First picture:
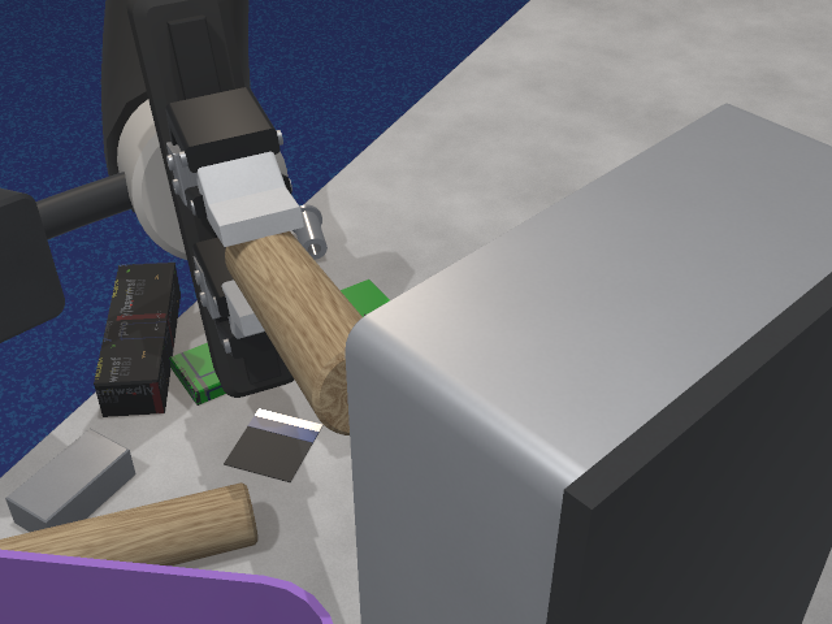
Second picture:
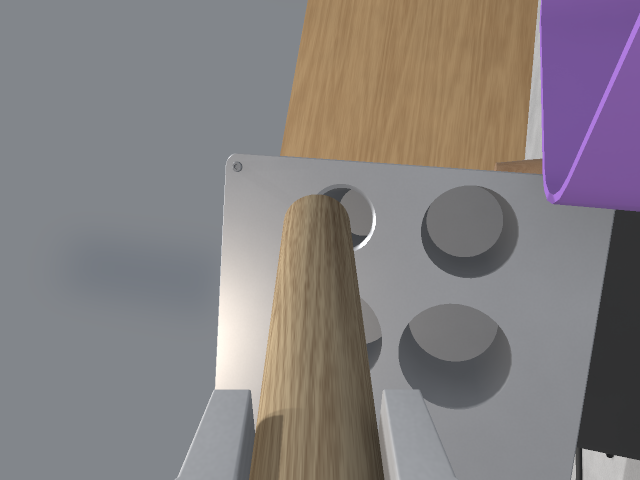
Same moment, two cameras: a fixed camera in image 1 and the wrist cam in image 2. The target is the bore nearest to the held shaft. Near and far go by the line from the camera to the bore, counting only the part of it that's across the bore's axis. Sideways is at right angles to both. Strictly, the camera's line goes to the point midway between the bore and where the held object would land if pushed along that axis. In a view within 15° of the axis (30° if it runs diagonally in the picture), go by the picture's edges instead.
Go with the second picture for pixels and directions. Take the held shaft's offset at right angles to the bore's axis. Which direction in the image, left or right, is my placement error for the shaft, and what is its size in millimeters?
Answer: Left, 3 mm
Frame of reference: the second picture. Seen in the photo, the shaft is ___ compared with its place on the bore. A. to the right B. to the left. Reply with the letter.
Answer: B
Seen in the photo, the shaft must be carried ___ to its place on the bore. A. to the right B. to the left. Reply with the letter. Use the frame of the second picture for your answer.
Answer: A
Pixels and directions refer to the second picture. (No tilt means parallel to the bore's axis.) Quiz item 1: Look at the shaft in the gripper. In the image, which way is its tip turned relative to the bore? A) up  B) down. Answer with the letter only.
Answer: A
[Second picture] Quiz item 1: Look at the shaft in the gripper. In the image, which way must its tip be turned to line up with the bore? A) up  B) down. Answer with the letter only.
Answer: B
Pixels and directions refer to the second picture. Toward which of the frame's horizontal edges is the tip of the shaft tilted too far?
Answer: Toward the top edge
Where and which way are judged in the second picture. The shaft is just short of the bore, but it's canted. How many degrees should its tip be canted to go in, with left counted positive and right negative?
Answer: -14°
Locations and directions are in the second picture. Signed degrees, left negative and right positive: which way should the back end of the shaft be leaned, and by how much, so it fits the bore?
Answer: -14°
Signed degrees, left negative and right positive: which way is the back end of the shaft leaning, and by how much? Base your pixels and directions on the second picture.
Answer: +14°
